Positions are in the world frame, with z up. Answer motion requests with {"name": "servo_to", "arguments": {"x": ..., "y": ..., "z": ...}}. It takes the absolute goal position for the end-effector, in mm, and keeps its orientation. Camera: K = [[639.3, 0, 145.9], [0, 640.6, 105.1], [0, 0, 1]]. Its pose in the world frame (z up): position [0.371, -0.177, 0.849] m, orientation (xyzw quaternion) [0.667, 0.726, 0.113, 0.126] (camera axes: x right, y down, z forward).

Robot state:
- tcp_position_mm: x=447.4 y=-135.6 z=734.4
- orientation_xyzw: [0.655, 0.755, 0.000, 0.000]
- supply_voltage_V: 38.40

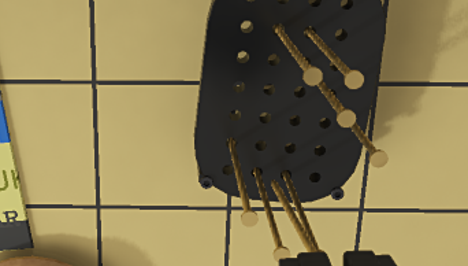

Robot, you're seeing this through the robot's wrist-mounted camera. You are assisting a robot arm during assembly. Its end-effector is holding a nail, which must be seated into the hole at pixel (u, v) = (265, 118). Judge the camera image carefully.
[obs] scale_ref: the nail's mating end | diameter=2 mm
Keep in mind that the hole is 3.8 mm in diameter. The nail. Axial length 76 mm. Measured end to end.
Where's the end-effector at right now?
x=447.4 y=-135.6 z=734.4
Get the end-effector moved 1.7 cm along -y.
{"name": "servo_to", "arguments": {"x": 447.4, "y": -152.6, "z": 734.4}}
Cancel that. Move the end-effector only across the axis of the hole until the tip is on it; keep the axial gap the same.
{"name": "servo_to", "arguments": {"x": 439.7, "y": -134.5, "z": 734.4}}
